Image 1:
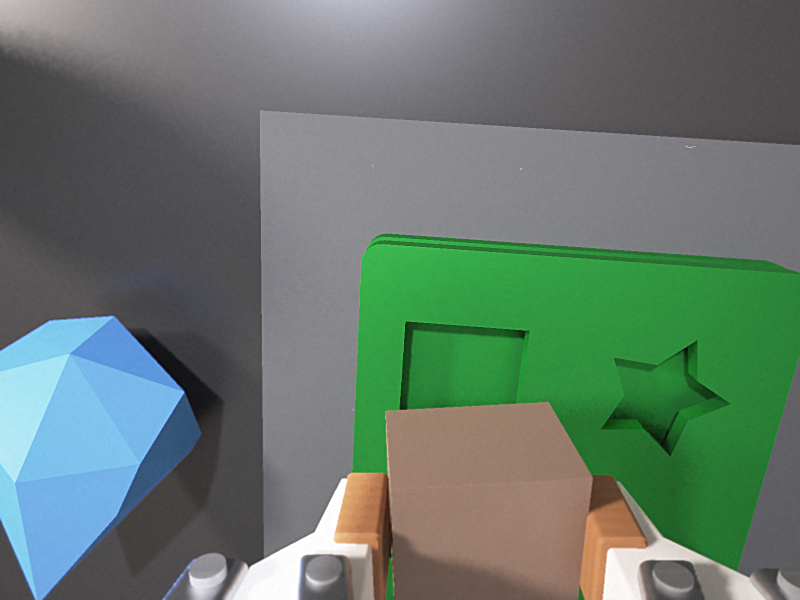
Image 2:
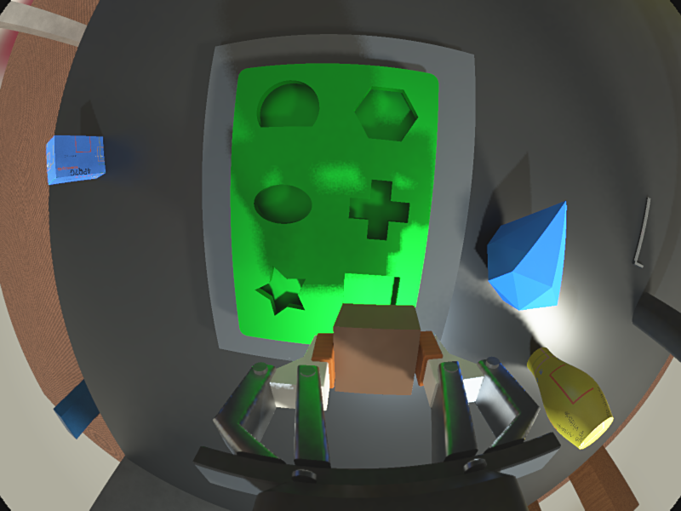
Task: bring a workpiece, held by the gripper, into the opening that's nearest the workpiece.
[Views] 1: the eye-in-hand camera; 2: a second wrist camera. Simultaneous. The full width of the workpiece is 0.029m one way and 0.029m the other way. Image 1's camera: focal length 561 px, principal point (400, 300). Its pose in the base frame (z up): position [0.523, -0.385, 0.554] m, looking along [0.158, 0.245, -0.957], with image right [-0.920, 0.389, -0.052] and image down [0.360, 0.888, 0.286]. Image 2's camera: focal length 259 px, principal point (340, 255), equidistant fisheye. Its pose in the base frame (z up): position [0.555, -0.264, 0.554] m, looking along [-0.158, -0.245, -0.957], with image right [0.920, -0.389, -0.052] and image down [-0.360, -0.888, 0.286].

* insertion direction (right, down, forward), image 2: [0.05, -0.29, 0.96]
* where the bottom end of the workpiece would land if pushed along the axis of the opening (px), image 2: (372, 298)
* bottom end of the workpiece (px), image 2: (377, 335)
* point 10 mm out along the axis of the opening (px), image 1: (463, 401)
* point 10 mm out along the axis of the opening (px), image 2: (371, 309)
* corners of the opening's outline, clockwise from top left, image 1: (405, 321), (529, 330), (514, 440), (397, 431)
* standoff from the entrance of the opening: 36.5 mm

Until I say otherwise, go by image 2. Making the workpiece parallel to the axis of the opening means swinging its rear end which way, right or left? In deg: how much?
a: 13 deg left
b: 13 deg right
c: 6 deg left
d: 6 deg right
d

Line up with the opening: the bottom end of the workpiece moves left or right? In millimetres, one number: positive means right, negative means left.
-1.3

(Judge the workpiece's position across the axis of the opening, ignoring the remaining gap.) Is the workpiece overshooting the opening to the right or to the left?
right

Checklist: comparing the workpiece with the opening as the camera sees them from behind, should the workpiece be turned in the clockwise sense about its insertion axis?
Yes

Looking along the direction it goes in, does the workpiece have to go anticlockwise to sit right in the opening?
No
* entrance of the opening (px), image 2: (370, 300)

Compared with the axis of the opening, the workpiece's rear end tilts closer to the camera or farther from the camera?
closer

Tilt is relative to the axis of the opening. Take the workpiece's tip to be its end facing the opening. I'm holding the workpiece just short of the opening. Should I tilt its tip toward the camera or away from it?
Toward the camera.
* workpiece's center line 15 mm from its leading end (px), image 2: (375, 355)

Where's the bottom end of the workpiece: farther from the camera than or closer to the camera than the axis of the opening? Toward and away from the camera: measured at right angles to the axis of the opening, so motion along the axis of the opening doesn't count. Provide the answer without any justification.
closer

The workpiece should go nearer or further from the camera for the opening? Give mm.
Further, 1.3 mm.
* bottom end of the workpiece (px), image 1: (466, 473)
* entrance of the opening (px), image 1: (461, 382)
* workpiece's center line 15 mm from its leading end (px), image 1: (481, 534)
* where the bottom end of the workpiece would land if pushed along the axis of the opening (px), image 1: (457, 388)

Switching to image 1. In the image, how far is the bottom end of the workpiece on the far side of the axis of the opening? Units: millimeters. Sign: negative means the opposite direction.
1.3

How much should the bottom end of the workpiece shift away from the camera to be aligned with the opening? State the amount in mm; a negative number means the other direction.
-1.3
